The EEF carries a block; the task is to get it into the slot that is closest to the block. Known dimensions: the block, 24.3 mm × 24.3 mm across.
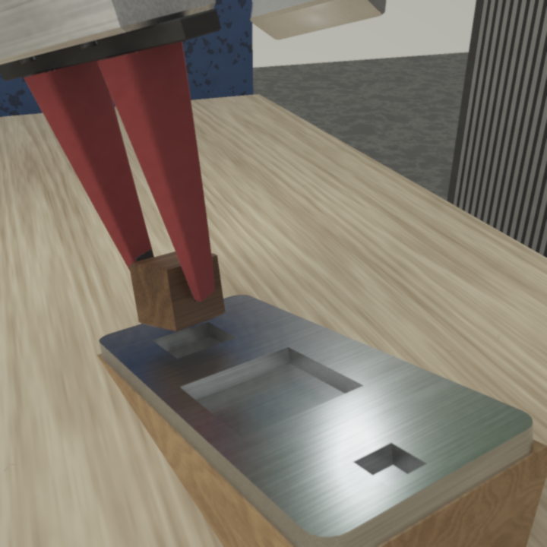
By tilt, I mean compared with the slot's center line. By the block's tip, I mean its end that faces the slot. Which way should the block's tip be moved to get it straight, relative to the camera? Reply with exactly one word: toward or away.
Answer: away

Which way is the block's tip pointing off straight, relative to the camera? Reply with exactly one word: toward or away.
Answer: toward

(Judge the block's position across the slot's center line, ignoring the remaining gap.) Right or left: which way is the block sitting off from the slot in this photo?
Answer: left

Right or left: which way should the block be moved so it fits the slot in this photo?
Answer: right

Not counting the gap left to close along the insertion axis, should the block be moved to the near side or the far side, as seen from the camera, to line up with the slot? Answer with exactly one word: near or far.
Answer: near

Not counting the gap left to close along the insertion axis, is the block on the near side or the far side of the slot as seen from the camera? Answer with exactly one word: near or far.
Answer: far

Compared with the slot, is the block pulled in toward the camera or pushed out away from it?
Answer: Pushed out
